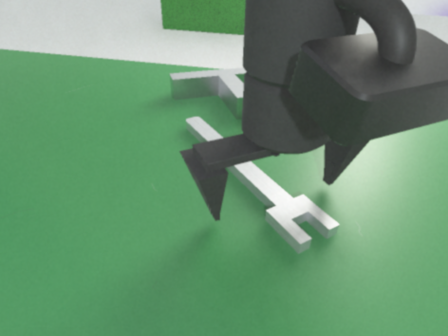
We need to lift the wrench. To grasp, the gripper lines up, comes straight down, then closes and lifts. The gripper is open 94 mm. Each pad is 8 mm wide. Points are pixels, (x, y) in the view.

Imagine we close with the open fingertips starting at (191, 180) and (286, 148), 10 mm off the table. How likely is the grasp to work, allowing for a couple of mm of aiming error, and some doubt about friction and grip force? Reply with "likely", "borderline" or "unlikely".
borderline
